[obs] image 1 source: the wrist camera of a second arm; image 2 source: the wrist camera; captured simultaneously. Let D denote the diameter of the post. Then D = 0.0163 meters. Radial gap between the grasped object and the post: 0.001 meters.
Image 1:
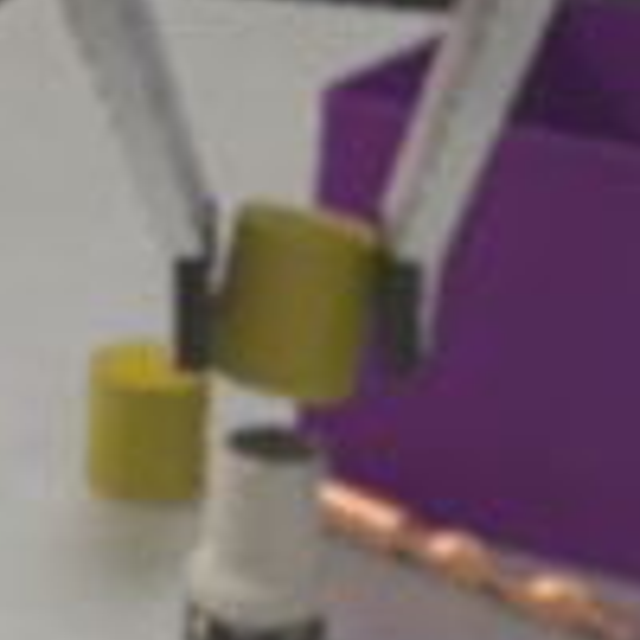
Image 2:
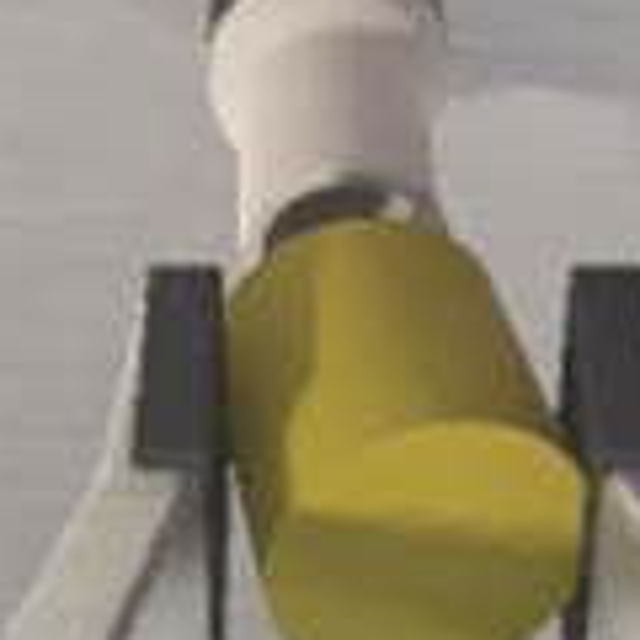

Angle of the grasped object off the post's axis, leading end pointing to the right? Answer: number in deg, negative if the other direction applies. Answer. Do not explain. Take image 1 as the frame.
-9
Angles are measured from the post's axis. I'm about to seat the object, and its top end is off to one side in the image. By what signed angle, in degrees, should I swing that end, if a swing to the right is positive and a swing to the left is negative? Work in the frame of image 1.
-9°
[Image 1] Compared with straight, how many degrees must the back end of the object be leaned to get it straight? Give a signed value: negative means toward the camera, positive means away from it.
-6°
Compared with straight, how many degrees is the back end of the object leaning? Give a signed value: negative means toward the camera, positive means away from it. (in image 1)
+6°
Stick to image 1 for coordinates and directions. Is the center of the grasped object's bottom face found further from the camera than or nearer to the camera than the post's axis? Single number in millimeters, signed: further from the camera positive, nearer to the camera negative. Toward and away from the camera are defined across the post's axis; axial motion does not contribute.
0.8
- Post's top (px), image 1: [270, 444]
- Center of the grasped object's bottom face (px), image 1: [276, 374]
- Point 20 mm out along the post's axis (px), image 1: [281, 315]
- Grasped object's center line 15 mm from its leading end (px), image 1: [300, 275]
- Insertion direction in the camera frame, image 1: [-0.06, 0.97, 0.22]
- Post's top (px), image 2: [346, 250]
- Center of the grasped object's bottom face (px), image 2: [354, 339]
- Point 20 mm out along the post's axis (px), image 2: [363, 442]
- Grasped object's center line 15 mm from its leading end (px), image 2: [403, 479]
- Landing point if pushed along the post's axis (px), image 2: [346, 242]
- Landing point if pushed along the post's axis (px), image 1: [270, 441]
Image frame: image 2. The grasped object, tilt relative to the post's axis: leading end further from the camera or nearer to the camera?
Further
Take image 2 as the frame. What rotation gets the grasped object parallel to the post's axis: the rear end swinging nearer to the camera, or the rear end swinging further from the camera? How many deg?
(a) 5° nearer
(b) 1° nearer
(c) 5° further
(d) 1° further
c
